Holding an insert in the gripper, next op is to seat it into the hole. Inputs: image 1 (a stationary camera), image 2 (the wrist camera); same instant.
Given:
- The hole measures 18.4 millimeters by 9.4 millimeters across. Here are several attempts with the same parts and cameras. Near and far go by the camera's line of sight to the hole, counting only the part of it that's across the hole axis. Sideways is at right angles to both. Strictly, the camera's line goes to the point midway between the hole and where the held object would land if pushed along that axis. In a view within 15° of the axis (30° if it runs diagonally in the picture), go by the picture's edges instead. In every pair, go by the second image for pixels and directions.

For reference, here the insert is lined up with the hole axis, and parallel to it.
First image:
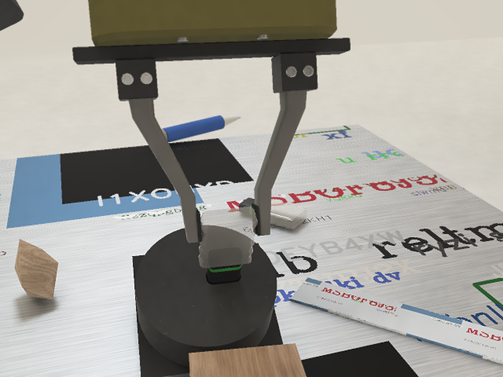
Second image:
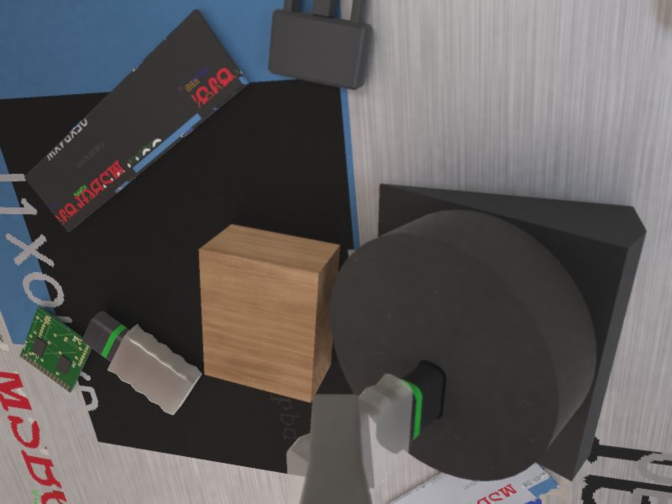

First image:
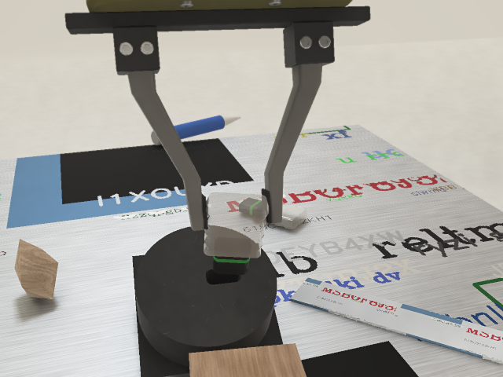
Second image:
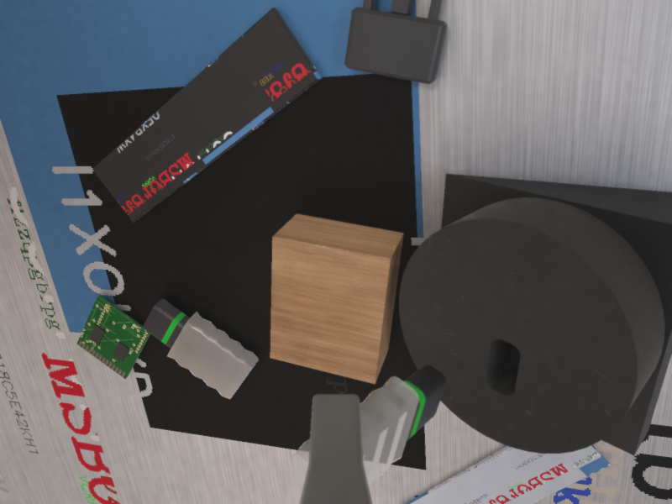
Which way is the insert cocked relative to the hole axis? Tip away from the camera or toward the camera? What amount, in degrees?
0°

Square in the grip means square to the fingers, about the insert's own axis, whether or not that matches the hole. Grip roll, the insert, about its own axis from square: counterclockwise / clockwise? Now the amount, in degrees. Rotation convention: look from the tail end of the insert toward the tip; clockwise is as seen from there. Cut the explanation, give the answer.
11° clockwise

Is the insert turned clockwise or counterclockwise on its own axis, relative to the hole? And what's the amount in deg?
11° clockwise

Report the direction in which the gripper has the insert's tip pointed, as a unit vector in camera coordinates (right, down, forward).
[0.68, -0.31, 0.67]

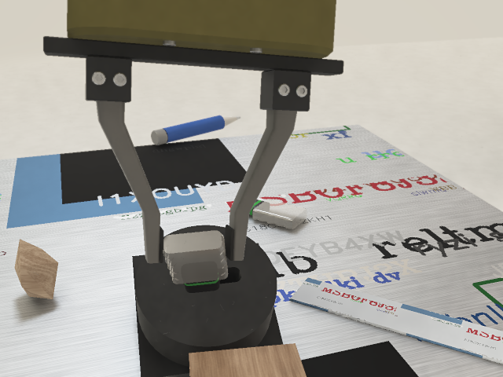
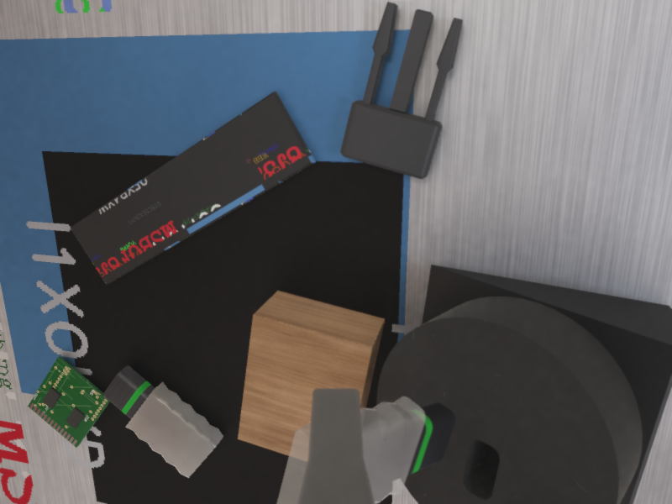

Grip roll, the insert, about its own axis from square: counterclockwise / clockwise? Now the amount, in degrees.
2° clockwise

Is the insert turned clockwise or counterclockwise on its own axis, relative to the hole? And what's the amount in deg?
4° clockwise

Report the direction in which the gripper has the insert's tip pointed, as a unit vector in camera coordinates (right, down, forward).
[0.75, -0.01, 0.66]
